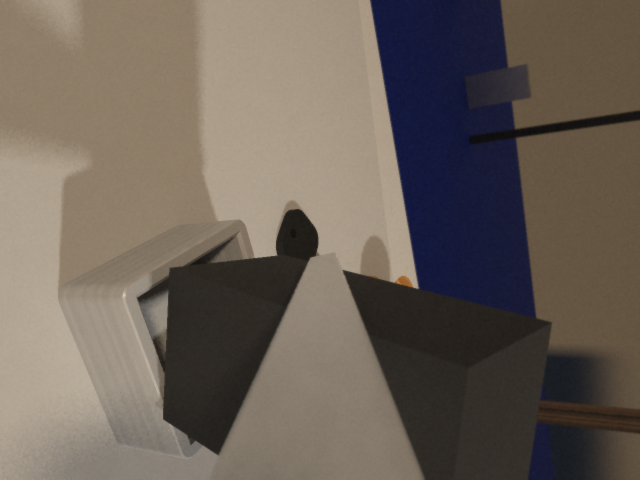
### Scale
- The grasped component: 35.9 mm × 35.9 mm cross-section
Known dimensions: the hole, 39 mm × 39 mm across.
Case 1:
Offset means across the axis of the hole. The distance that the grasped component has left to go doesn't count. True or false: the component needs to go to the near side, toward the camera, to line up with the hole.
False
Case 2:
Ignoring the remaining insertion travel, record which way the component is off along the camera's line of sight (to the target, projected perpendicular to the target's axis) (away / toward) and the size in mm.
Toward, 4.2 mm
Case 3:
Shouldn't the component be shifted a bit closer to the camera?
No
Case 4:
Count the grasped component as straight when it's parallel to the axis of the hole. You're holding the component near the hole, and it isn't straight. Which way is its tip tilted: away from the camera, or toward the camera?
away
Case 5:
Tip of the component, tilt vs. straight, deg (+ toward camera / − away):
-8°
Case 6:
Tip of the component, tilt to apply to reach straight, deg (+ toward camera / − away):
8°
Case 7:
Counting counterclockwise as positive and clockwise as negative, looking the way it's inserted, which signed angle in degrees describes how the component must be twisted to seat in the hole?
18°
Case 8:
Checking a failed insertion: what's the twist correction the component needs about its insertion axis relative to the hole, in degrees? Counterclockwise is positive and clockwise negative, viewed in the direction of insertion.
18°
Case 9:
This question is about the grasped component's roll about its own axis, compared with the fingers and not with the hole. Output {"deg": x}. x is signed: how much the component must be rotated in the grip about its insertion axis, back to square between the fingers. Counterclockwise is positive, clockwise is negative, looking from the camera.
{"deg": 19}
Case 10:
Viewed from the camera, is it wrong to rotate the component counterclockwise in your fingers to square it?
No
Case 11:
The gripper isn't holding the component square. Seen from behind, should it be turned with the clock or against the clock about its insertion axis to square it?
It should be turned against the clock.
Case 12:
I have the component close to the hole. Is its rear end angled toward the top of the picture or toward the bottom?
Bottom
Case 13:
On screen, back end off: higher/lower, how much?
Lower, 14°
